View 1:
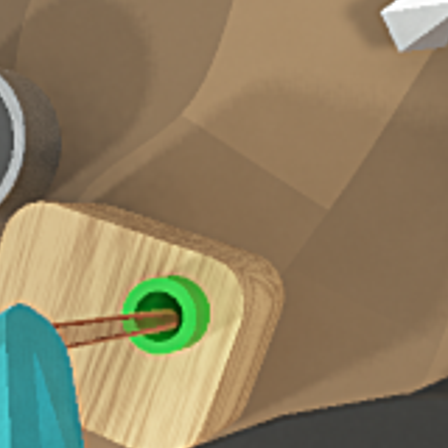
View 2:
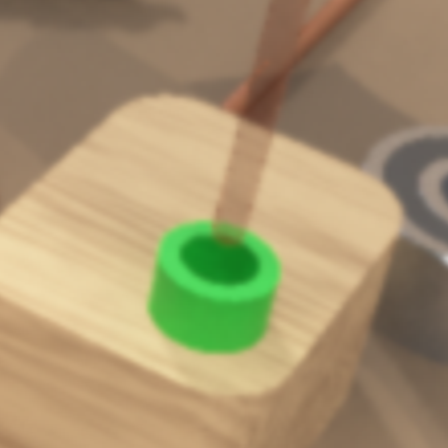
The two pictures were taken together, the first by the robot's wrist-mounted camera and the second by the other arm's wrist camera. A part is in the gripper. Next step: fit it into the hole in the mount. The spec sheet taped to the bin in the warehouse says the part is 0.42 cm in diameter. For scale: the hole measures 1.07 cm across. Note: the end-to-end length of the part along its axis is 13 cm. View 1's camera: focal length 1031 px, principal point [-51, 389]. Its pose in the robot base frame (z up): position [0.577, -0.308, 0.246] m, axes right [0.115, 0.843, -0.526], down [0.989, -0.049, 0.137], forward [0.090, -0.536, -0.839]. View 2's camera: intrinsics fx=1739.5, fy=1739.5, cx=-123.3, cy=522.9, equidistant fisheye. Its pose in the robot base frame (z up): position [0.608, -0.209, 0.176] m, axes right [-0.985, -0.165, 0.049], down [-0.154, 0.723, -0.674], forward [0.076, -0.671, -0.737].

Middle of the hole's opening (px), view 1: [158, 316]
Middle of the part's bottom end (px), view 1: [167, 319]
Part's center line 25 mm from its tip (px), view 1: [125, 326]
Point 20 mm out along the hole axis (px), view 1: [121, 324]
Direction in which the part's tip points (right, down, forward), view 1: [0.48, -0.11, 0.87]
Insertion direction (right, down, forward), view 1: [0.53, -0.14, 0.84]
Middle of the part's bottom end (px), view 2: [227, 232]
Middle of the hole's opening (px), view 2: [220, 259]
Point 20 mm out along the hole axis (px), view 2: [249, 130]
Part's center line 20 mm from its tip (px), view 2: [262, 102]
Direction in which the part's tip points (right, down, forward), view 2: [-0.07, 0.63, 0.78]
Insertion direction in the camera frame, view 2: [-0.05, 0.67, 0.74]
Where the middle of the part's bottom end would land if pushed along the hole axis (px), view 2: [216, 282]
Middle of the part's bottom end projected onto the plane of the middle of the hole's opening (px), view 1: [181, 316]

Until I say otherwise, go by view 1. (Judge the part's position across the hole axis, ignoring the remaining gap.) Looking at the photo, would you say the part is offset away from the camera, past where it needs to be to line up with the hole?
No

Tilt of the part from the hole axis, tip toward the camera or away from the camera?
Away

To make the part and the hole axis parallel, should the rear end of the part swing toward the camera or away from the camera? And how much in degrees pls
3° away
